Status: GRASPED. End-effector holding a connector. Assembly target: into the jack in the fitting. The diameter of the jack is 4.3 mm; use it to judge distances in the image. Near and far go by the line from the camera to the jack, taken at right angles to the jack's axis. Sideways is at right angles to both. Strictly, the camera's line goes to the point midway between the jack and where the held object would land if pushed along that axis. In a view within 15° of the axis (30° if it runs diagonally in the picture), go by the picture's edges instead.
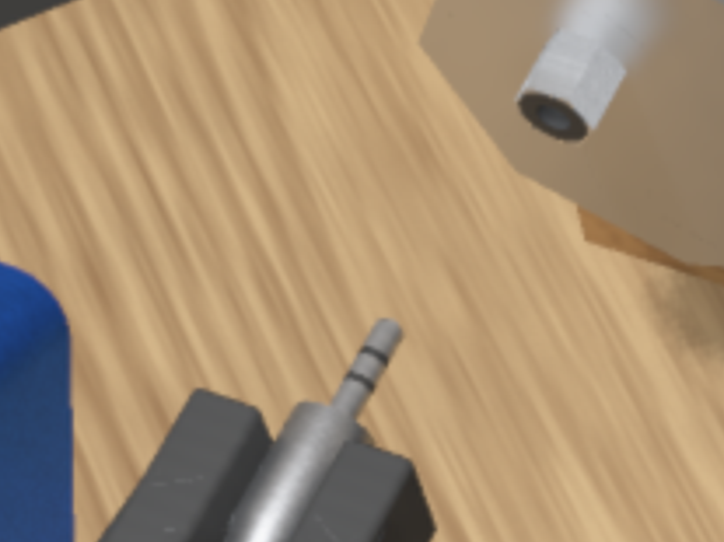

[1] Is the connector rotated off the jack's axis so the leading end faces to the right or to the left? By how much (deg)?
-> 0°

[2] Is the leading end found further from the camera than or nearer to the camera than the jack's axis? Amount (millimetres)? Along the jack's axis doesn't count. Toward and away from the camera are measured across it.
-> 3 mm nearer

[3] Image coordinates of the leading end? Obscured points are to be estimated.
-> x=392, y=324

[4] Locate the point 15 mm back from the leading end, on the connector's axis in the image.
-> x=330, y=435

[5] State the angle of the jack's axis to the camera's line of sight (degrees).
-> 61

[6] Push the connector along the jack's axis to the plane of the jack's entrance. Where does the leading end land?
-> x=524, y=88
